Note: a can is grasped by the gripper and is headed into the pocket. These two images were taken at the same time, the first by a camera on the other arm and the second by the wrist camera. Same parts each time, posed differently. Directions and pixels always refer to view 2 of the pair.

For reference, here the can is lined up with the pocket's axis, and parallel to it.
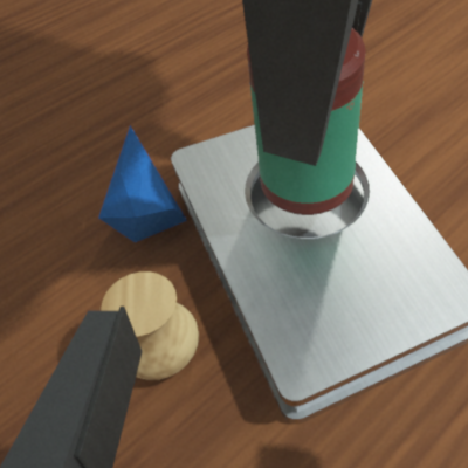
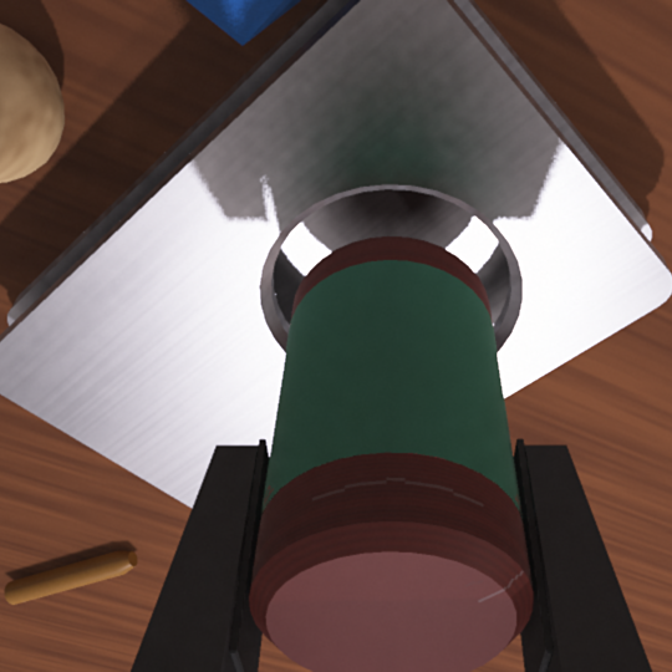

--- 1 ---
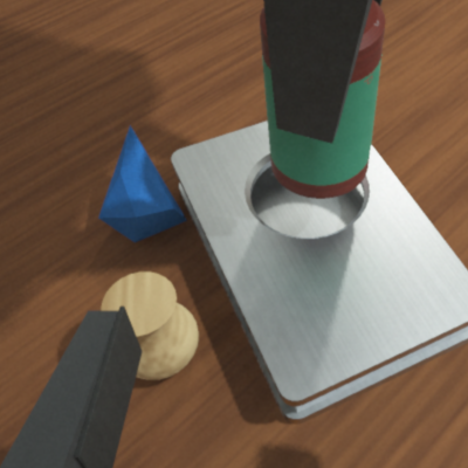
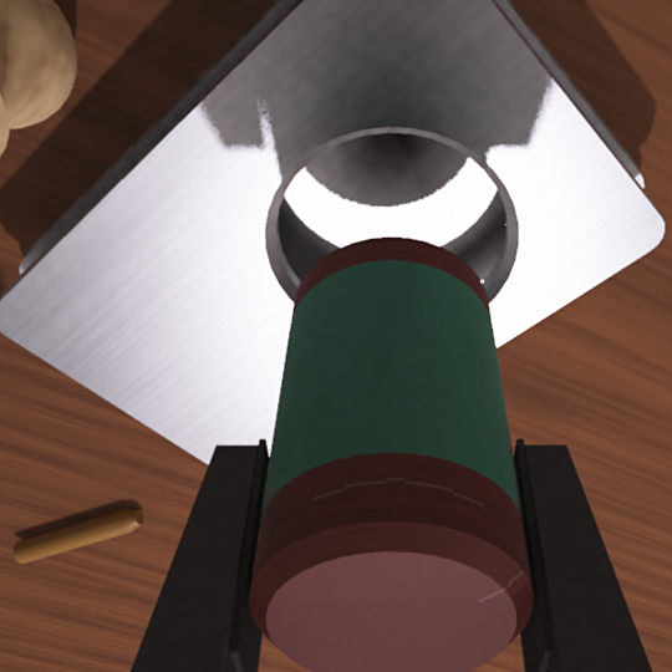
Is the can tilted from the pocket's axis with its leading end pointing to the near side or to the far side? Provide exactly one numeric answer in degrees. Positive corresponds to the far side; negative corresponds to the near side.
0

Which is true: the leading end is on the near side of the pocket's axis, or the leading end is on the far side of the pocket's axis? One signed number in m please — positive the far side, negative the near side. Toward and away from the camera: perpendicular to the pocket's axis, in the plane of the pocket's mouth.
0.0041

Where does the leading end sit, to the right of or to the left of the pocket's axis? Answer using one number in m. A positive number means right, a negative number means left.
-0.0001
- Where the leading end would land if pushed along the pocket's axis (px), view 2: (391, 266)

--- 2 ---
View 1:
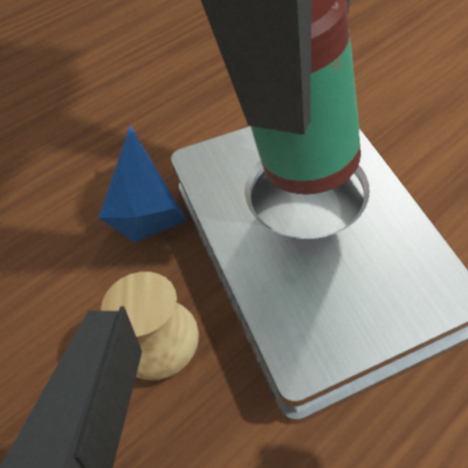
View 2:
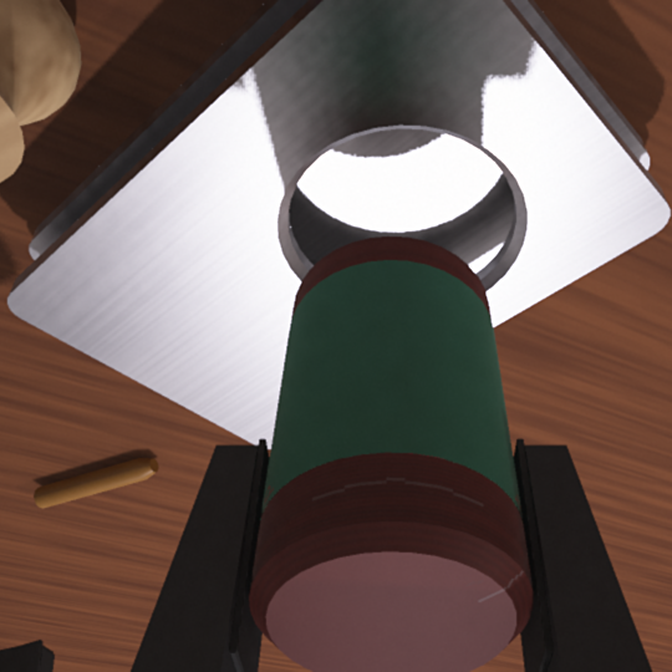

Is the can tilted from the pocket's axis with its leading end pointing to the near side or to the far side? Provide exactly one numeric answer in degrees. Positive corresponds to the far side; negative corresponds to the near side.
8

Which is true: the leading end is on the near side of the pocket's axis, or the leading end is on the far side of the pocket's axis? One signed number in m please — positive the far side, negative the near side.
0.0023

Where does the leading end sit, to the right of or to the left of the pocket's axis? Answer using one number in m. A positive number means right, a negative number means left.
-0.0023
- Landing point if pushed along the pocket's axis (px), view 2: (389, 244)

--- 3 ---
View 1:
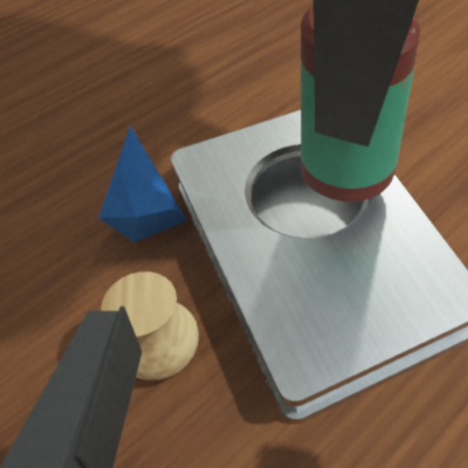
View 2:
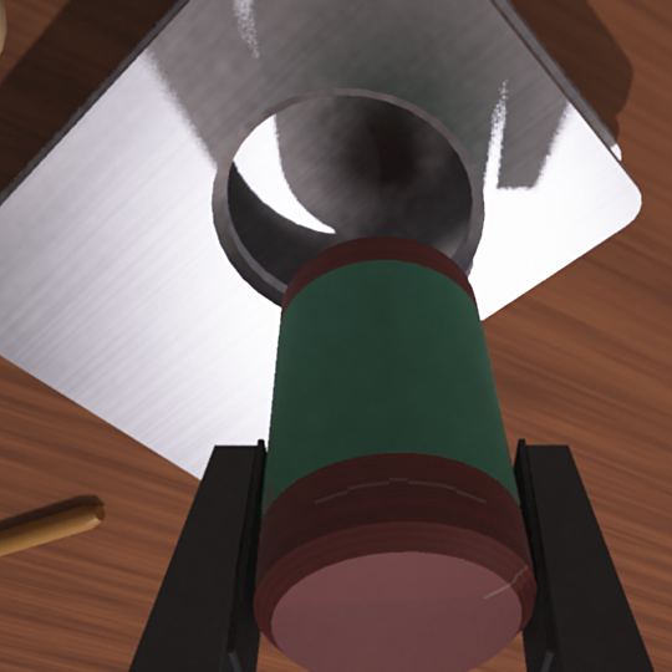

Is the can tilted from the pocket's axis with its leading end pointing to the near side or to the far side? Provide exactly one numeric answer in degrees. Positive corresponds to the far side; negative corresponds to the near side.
0

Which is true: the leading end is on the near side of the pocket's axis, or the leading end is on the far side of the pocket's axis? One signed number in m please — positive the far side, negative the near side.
0.0118

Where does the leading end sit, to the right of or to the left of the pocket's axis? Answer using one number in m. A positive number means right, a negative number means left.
0.0052
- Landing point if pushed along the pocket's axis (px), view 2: (379, 284)

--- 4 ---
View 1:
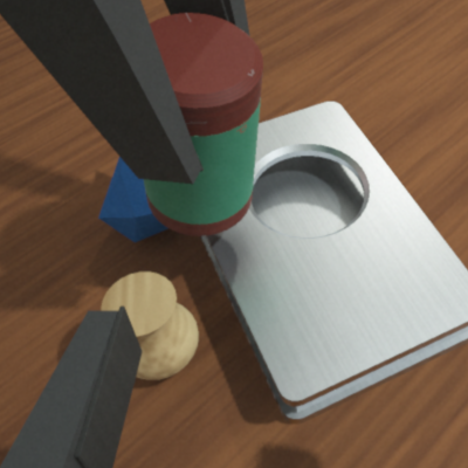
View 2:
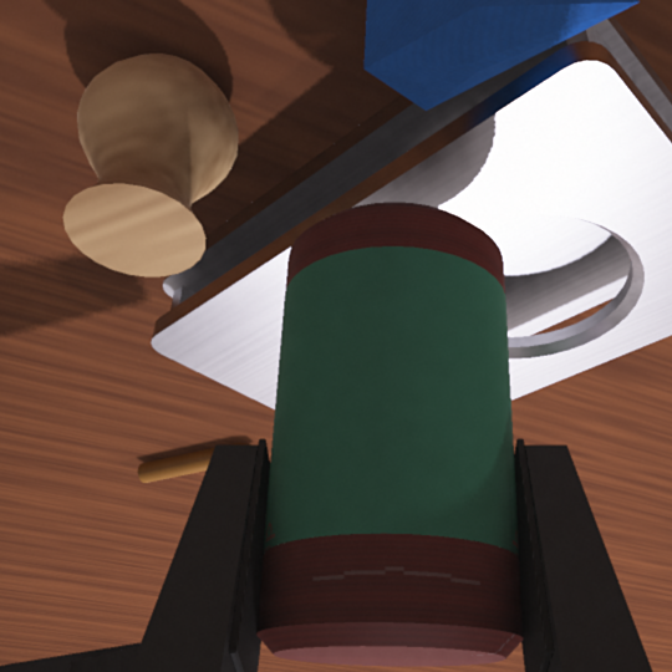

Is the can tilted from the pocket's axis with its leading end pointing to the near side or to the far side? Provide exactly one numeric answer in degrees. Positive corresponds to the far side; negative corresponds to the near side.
-8

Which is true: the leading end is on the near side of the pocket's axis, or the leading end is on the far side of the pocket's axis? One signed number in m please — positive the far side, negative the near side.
-0.0286

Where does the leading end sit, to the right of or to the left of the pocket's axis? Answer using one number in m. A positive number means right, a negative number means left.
-0.0197
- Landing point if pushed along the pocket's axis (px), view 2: (395, 189)

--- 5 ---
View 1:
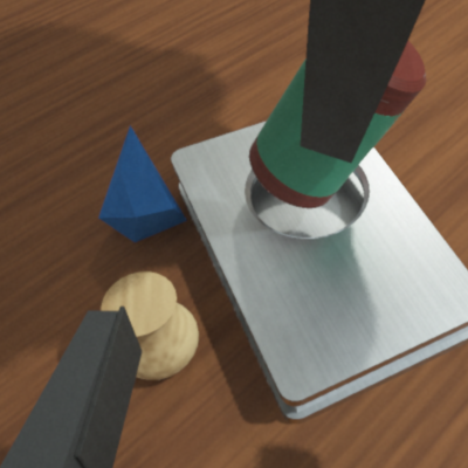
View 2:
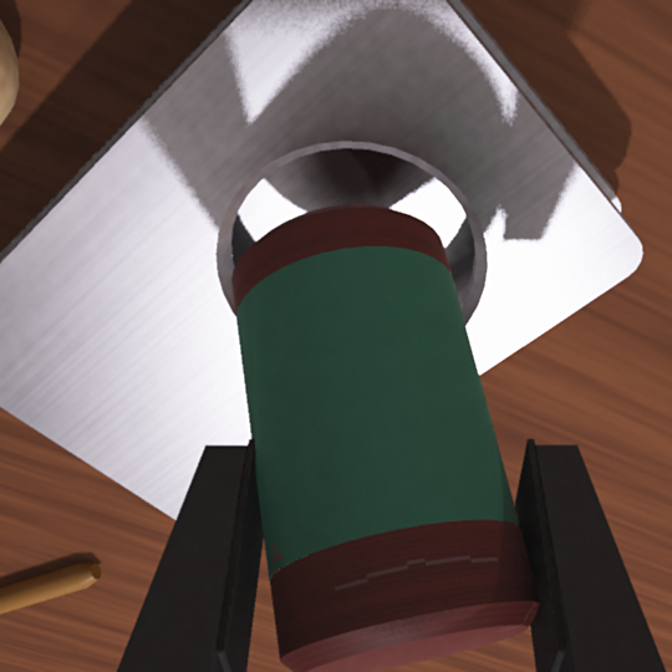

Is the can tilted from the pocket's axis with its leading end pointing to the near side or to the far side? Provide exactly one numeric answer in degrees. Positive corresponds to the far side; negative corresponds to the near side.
-26

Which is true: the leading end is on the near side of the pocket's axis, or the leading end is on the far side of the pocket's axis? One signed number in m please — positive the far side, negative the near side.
-0.0053

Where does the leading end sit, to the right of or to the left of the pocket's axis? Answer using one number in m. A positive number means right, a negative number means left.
-0.0023
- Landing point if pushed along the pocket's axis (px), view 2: (340, 238)
